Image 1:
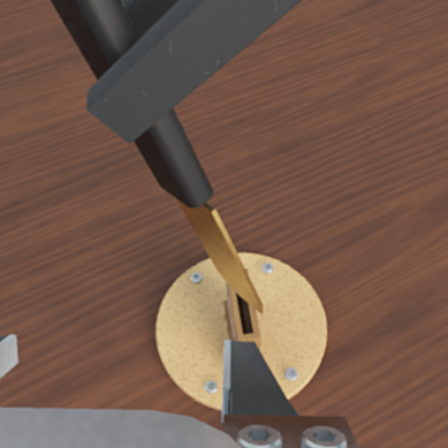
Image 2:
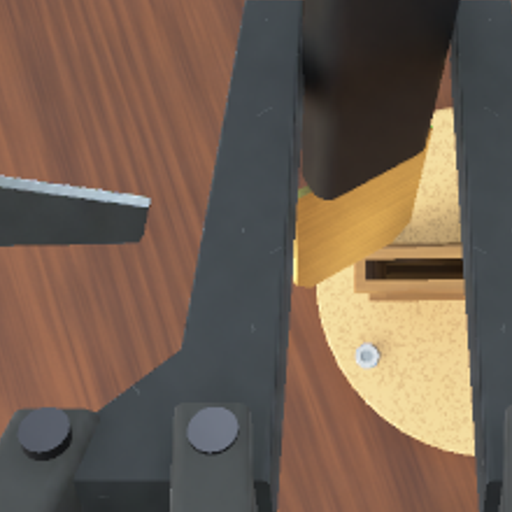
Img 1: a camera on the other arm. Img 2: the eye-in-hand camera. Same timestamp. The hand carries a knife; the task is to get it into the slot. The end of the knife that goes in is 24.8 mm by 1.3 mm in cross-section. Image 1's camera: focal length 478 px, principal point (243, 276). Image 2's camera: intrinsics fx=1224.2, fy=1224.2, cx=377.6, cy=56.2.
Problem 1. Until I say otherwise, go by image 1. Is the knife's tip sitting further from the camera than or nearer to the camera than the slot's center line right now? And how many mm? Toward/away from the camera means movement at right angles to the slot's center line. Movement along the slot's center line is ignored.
nearer, 12.4 mm

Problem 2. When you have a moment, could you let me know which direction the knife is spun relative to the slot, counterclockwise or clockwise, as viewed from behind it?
Counterclockwise

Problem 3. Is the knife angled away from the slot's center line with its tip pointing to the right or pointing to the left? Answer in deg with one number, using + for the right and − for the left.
19

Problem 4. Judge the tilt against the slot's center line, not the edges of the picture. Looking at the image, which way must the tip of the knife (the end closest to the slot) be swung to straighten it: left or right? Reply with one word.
left

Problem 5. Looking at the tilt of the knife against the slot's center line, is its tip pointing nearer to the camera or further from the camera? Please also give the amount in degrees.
nearer, 10 degrees

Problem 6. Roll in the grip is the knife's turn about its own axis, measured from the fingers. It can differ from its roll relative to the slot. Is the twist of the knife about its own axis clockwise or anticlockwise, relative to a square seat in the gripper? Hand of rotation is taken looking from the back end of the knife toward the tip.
anticlockwise
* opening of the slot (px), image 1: (242, 303)
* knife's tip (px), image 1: (246, 300)
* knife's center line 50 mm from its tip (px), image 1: (191, 198)
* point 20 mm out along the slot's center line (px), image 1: (242, 279)
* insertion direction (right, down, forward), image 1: [0.00, 0.50, 0.87]
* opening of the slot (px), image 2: (430, 269)
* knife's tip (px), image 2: (350, 263)
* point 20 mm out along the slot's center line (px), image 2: (418, 267)
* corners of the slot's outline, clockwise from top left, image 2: (365, 259), (495, 257), (496, 278), (365, 280)
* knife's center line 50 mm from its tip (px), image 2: (363, 164)
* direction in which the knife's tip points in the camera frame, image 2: [-0.06, 0.46, 0.88]
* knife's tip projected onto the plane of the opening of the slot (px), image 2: (372, 266)
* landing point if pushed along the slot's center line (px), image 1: (245, 330)
